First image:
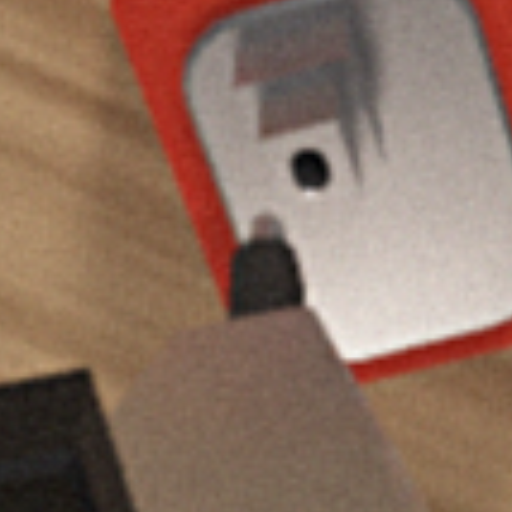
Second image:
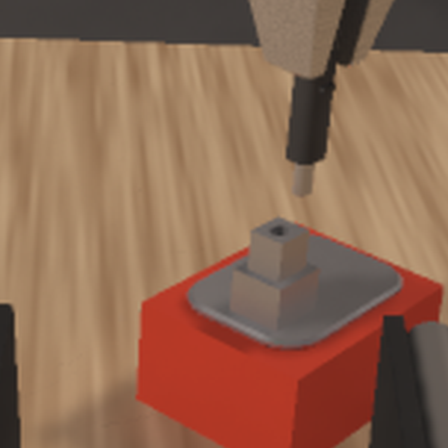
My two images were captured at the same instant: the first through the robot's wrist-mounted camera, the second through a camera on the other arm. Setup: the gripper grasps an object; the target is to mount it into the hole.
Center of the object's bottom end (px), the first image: (268, 232)
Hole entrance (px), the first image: (310, 170)
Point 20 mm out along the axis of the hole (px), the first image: (312, 281)
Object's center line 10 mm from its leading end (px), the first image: (267, 290)
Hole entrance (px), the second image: (280, 230)
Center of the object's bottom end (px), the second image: (302, 192)
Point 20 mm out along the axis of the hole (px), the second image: (290, 135)
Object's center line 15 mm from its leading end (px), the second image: (309, 119)
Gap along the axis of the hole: 9.6 mm
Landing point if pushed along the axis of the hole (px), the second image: (297, 237)
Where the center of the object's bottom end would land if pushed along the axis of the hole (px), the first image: (269, 181)
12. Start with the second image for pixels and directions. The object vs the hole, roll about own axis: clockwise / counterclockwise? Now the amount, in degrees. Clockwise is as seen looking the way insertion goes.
4 degrees clockwise
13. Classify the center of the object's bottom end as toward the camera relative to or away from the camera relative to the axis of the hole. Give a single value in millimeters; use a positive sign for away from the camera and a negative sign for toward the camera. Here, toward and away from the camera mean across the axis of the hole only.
-2.3
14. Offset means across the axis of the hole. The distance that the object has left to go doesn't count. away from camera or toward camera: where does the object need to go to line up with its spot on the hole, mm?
away from camera, 2.3 mm
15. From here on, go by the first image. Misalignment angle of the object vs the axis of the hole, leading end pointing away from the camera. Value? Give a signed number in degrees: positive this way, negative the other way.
0
